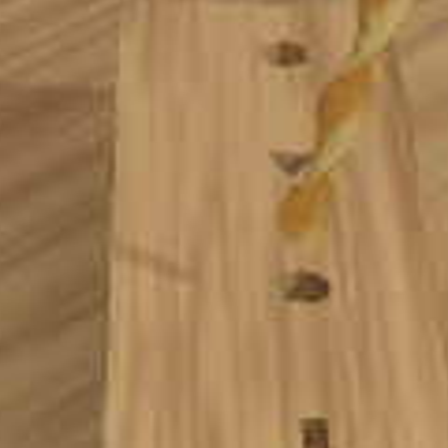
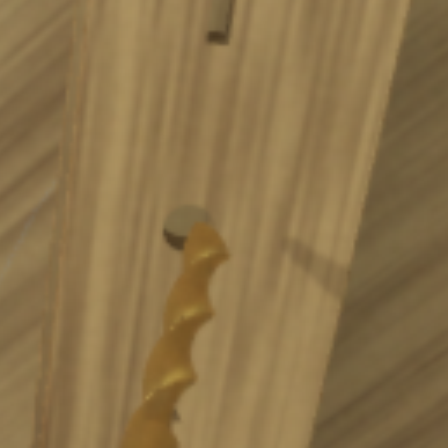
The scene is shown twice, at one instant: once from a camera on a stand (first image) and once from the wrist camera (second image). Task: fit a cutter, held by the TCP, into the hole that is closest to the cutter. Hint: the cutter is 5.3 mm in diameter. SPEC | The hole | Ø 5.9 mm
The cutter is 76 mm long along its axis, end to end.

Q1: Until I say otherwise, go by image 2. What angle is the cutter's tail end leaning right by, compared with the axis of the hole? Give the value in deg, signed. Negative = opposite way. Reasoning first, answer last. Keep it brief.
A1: Leading end at (210, 240)
30 mm back along its center line: (170, 376)
If it were straight, that would be at (238, 377)
The difference has a component of 66.9 px left
At about 10.26 px/mm, that's 66.9 / 10.26 = 6.5 mm
Its tail end leans asin(6.5 / 30) = 13° that way, so its leading end points right
Answer: -13
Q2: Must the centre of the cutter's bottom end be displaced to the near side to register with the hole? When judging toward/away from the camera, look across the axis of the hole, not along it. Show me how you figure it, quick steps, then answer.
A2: Image 2: leading end at (210, 240), hole at (188, 228)
Image 1: leading end at (296, 235), hole at (302, 287)
Let g be the gap along the axis, d the offset away from image 2's camera, and s the offset to the right in image 2
s ≈ 2.2 mm
In image 2 it looks 1.7 mm out along the axis: 0.44 g + 0.9 d - 0.01 s = 1.7
In image 1 it looks 5.1 mm out along the axis: 0.81 g + 0.53 d - 0.25 s = 5.1
Solving: g = 8.4 mm, d = -2.2 mm
Answer: No
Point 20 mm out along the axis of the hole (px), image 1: (319, 124)
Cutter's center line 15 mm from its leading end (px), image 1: (342, 112)
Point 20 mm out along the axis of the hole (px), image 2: (203, 310)
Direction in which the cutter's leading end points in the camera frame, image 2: [0.18, -0.63, 0.76]
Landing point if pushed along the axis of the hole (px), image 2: (204, 208)
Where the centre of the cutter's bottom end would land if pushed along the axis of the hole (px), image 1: (289, 301)
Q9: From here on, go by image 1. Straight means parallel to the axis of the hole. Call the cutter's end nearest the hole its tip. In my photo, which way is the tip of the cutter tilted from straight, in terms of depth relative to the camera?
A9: Toward the camera
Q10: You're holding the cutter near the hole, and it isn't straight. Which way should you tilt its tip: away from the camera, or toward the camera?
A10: away
